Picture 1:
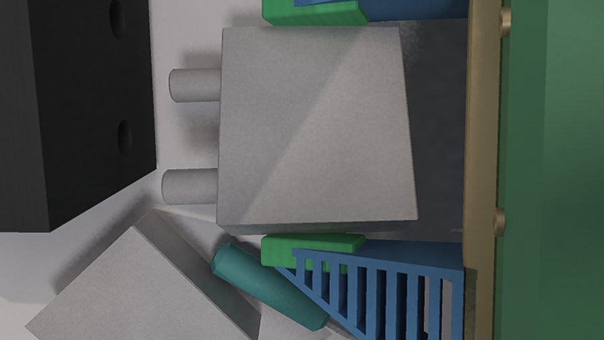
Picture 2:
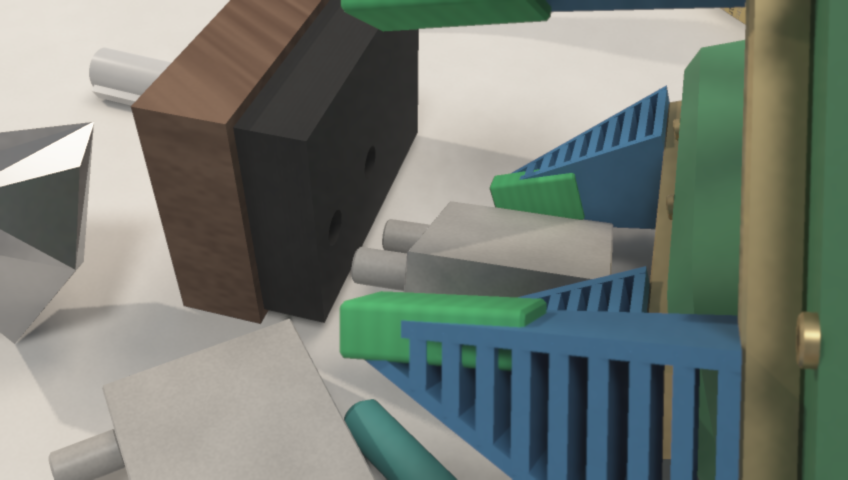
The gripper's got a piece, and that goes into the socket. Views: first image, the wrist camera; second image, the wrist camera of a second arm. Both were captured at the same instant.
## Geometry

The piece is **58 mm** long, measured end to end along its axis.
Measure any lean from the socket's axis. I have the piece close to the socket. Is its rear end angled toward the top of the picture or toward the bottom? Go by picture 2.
Top
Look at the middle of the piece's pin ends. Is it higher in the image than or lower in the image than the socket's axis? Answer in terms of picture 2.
Lower
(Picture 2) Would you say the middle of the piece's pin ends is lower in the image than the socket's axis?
Yes
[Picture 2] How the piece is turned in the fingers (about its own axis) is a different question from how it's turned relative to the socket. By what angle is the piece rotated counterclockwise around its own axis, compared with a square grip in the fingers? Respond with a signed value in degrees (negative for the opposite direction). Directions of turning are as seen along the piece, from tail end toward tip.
-19
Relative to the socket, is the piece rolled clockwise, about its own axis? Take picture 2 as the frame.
Yes
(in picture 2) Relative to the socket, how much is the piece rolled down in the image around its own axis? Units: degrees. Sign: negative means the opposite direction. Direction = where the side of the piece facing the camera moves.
-27
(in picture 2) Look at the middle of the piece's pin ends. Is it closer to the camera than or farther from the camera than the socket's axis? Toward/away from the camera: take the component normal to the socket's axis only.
Closer
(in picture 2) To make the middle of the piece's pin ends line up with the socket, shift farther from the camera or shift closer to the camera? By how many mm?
6.0 mm farther
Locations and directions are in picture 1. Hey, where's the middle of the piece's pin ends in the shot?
(169, 134)
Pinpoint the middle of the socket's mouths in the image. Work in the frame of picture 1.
(121, 80)
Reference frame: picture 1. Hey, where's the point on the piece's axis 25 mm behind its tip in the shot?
(268, 131)
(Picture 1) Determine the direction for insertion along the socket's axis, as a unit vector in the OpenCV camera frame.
[-1.00, -0.01, -0.02]
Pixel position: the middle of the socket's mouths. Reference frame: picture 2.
(353, 193)
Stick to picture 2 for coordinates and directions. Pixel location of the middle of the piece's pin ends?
(371, 248)
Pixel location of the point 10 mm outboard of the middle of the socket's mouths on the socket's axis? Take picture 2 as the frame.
(390, 200)
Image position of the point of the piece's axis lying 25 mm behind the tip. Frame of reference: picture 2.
(469, 263)
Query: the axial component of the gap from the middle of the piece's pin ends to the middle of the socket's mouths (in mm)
9.3
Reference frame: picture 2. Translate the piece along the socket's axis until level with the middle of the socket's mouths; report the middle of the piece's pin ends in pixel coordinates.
(337, 241)
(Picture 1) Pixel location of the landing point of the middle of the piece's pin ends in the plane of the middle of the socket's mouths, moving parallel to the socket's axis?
(132, 134)
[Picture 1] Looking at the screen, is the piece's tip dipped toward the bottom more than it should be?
Yes
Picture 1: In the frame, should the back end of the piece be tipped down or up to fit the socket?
down
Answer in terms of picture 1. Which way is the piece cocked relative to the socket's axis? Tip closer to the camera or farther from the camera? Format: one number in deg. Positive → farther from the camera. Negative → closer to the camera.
2
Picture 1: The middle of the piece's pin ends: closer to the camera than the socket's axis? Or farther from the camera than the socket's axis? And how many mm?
5.8 mm farther
